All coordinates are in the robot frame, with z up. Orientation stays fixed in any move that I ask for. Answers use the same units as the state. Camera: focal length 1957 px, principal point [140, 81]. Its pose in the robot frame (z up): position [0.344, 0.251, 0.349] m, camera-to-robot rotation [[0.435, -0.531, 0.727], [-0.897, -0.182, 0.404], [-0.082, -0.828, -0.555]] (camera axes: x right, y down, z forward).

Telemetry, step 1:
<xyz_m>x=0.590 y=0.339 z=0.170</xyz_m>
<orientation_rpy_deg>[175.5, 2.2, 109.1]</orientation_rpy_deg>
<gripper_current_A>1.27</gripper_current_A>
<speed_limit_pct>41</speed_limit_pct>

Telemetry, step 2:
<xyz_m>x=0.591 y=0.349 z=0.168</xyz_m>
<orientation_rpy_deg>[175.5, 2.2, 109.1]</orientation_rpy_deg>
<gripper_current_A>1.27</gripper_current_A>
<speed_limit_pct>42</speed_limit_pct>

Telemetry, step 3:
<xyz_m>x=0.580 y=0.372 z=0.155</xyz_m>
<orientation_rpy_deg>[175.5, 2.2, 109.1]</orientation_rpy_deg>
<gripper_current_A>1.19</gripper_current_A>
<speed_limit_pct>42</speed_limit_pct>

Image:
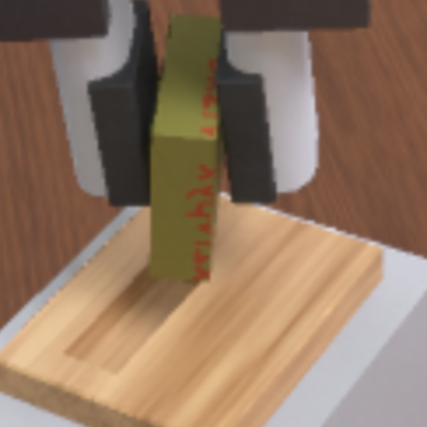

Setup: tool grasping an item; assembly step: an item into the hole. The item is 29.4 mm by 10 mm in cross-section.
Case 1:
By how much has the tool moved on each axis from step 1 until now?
x=-0.010 y=0.033 z=-0.015
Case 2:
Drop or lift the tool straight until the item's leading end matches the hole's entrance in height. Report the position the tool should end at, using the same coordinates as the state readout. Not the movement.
x=0.580 y=0.372 z=0.146
